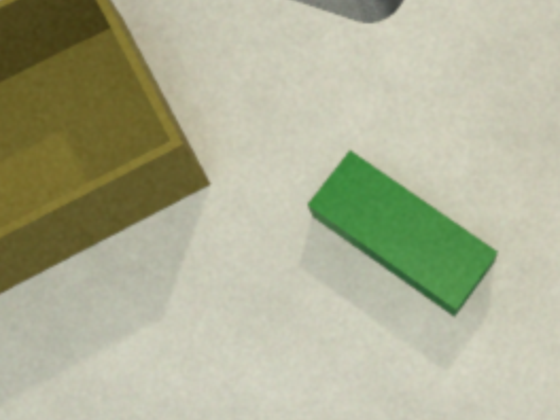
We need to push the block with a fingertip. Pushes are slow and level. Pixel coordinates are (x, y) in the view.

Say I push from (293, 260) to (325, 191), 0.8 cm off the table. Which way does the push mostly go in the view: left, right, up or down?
up

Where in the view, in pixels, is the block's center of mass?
(402, 233)

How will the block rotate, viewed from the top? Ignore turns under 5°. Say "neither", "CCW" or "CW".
CW
